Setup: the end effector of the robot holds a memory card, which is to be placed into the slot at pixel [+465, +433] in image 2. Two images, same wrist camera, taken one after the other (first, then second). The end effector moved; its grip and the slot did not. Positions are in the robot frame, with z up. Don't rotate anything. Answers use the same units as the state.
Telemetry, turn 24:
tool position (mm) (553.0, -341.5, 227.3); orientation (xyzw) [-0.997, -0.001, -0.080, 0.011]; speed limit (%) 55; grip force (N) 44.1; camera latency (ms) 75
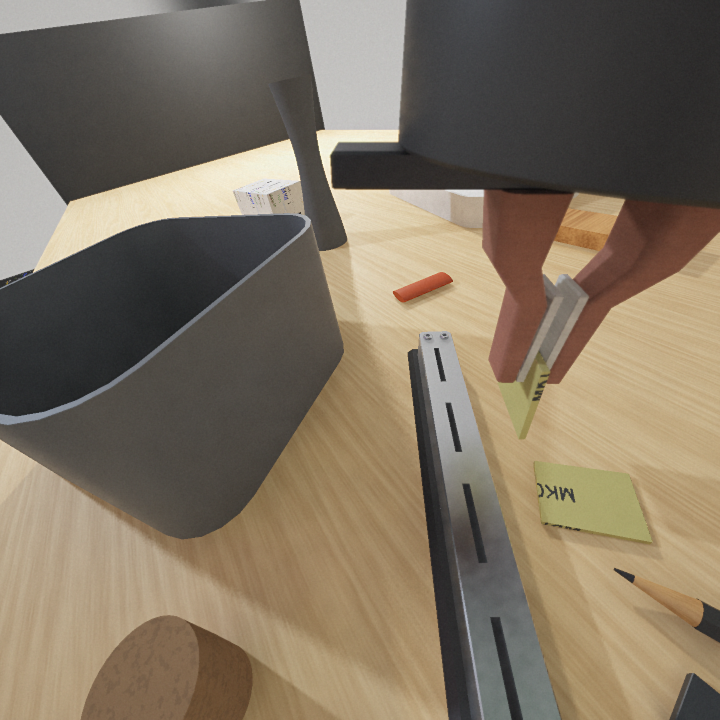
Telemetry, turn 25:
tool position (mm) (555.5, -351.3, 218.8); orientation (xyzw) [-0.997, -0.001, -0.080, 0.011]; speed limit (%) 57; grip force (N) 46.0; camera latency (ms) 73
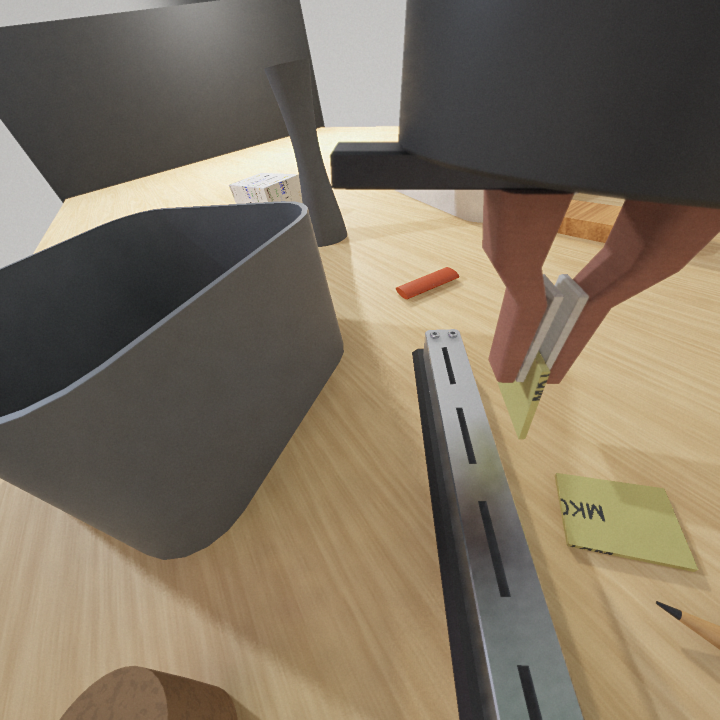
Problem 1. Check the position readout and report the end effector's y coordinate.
-351.3
